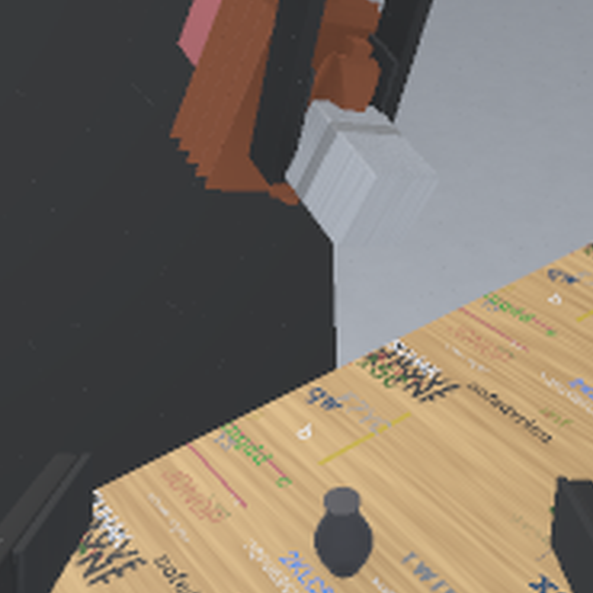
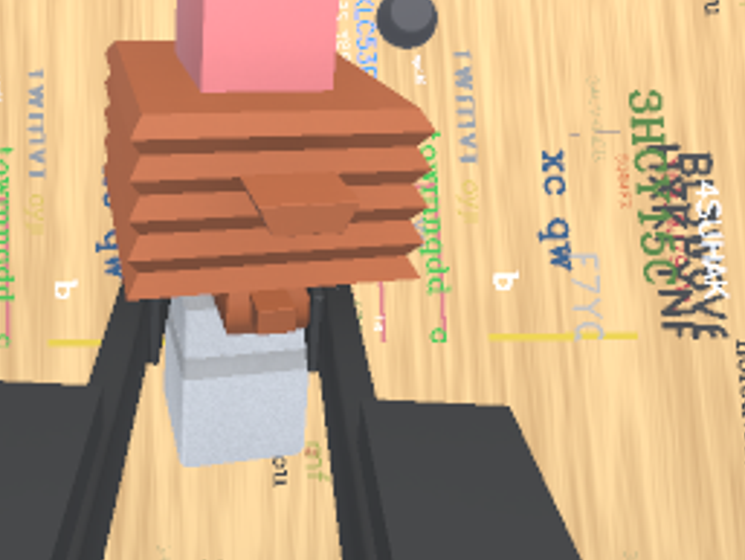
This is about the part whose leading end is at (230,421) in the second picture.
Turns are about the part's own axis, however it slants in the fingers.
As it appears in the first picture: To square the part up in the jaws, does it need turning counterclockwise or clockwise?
Counterclockwise
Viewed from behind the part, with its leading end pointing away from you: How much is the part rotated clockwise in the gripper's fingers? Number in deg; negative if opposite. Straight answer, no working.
-14
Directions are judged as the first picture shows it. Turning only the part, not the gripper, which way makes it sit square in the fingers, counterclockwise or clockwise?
Counterclockwise
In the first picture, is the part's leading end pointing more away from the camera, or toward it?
Toward
